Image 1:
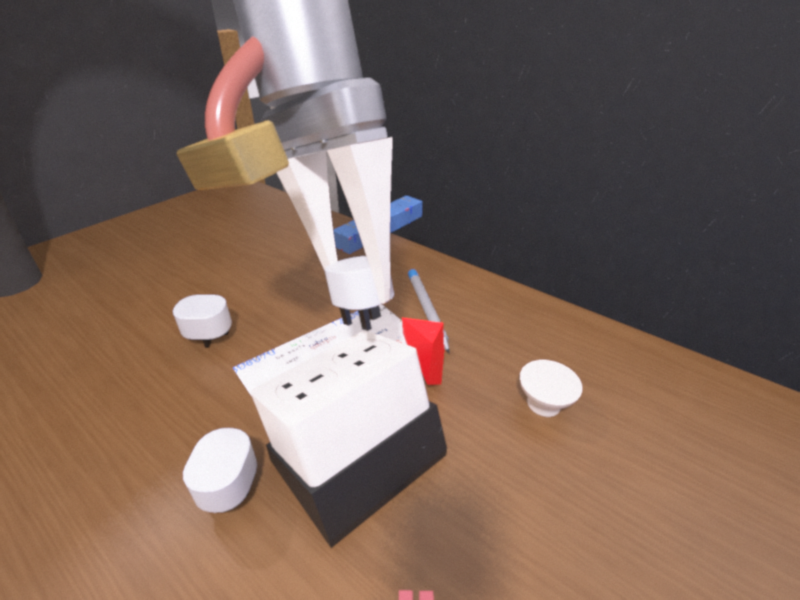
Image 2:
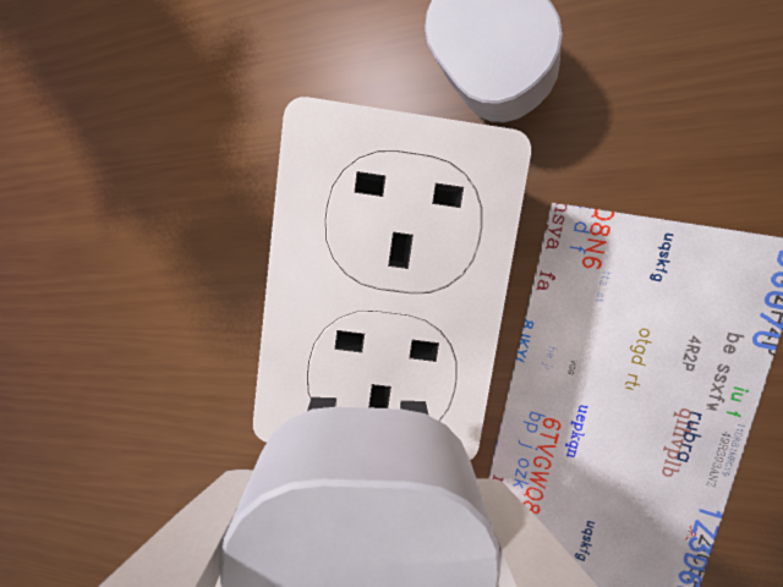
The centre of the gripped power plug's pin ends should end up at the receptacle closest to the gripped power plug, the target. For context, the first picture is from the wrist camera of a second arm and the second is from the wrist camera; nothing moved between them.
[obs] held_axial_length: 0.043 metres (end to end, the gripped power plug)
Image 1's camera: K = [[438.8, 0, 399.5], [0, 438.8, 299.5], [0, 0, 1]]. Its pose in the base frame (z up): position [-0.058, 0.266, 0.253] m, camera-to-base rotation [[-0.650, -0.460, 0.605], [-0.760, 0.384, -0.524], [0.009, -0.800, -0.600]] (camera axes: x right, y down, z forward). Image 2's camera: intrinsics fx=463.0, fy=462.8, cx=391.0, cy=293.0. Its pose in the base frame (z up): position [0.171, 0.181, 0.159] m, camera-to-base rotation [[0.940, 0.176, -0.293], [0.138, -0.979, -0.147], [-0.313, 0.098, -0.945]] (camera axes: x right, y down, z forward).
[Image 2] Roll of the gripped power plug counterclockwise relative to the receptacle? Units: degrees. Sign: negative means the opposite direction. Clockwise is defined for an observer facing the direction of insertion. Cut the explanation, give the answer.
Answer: 5
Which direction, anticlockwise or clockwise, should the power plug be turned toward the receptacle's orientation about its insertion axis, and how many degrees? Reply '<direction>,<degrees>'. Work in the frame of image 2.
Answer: clockwise,5
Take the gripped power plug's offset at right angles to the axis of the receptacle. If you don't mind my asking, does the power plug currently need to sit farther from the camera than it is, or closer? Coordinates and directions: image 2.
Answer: closer
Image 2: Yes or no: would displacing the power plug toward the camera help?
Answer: Yes
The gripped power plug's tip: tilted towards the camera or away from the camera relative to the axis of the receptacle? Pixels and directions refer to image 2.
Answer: towards
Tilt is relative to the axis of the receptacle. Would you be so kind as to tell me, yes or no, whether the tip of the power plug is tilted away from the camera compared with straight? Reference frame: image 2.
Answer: No
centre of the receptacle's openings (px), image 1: (361, 353)
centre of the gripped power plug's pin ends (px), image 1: (367, 322)
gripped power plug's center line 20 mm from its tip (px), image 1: (362, 295)
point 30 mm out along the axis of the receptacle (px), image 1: (350, 315)
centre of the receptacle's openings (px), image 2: (382, 377)
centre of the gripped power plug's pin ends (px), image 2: (366, 439)
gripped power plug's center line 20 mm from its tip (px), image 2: (364, 490)
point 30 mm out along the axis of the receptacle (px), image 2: (385, 420)
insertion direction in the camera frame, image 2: [-0.04, -0.15, 0.99]
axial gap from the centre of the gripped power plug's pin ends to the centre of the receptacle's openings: 20.9 mm
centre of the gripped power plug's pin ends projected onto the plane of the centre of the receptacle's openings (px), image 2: (367, 407)
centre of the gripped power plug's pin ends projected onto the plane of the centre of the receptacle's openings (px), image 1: (374, 348)
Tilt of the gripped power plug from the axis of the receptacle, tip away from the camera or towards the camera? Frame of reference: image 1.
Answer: towards
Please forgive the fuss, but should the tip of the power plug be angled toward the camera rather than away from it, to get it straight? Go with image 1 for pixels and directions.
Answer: No
